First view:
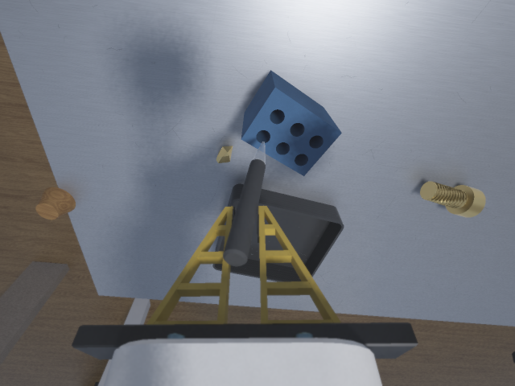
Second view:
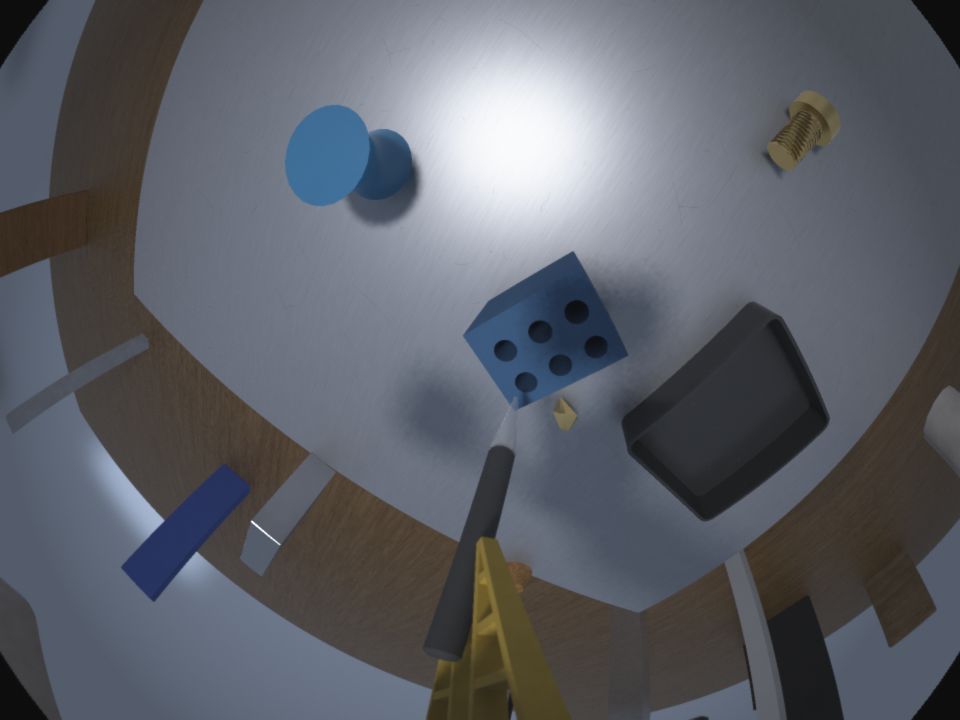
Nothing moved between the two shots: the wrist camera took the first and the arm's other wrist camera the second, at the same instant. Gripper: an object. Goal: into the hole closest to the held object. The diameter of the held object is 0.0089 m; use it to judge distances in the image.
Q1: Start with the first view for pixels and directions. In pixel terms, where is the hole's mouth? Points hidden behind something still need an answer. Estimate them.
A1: [263, 136]
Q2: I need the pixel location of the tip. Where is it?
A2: [263, 142]
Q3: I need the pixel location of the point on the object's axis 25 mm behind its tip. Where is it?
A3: [258, 161]
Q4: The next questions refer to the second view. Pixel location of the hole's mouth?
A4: [526, 382]
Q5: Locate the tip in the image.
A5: [516, 398]
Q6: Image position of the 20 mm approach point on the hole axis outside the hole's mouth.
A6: [521, 406]
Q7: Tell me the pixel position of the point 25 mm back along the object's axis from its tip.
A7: [504, 442]
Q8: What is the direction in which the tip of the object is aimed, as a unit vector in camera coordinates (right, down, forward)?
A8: [0.24, -0.51, 0.83]
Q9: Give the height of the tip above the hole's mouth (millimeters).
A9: 15.9
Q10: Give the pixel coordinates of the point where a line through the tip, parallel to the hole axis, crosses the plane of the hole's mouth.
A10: [520, 380]
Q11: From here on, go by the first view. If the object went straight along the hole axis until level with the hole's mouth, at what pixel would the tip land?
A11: [262, 133]
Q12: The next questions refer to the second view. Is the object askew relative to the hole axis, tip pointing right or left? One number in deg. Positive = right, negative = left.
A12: 1
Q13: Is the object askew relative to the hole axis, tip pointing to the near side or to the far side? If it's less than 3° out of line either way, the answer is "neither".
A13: Near side
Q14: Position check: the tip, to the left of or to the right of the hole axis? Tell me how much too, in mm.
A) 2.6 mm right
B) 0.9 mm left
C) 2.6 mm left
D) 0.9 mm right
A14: C
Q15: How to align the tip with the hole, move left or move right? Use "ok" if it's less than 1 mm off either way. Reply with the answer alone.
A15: Right
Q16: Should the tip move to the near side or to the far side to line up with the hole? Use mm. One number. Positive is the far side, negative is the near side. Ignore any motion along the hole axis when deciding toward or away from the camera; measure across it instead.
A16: 0.4
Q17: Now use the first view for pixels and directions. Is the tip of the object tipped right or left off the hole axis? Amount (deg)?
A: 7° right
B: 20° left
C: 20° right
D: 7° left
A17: A
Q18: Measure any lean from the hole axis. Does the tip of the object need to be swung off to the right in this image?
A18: No.
